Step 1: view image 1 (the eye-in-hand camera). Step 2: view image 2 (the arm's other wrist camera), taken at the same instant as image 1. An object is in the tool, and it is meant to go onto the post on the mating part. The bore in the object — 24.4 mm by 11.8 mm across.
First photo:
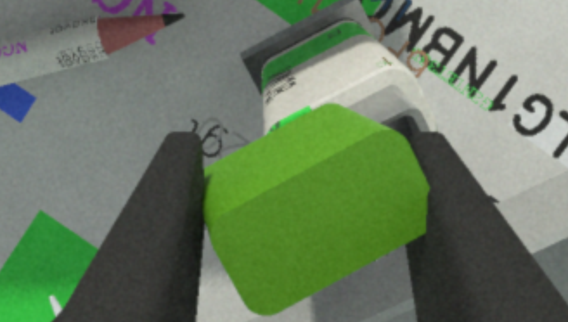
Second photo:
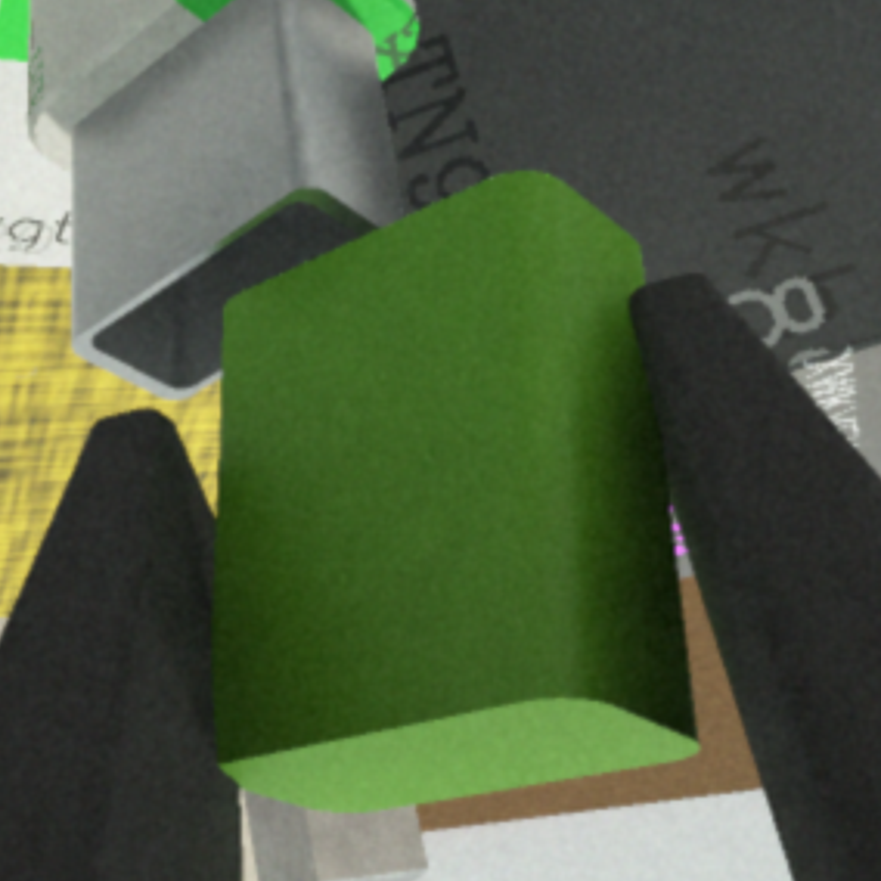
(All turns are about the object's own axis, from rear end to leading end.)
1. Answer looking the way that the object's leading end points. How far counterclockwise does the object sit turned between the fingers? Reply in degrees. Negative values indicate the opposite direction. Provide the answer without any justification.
27
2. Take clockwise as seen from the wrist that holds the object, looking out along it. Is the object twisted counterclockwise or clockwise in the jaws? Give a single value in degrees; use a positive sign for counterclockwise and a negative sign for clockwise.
27
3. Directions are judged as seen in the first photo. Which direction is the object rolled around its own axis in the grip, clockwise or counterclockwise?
counterclockwise
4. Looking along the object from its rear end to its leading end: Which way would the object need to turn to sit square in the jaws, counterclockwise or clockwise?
clockwise
